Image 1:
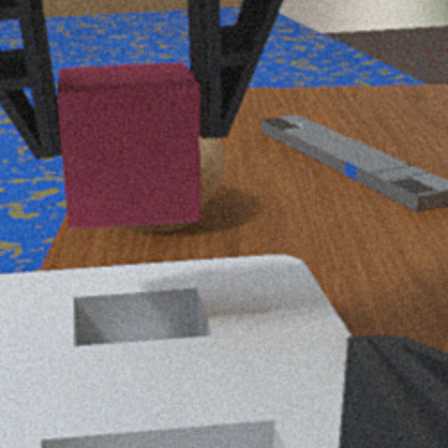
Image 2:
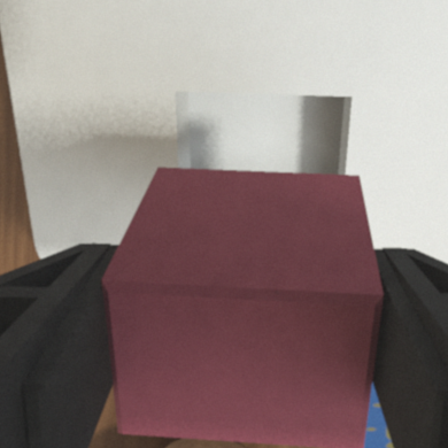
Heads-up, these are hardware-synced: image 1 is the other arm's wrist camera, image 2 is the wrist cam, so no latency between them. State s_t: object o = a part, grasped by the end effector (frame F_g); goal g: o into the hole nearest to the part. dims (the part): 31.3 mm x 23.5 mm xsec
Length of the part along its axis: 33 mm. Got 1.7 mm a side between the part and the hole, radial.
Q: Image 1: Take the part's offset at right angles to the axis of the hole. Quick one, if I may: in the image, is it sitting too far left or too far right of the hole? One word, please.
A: left
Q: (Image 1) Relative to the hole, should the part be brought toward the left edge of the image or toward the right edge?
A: It should be brought toward the right edge.
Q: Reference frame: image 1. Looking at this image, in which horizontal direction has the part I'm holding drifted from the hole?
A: To the left.
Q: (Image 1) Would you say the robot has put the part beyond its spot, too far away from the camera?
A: Yes
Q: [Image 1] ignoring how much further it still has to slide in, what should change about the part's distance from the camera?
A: make it closer
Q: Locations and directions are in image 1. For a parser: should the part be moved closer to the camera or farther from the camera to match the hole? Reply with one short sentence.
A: It should be moved closer to the camera.
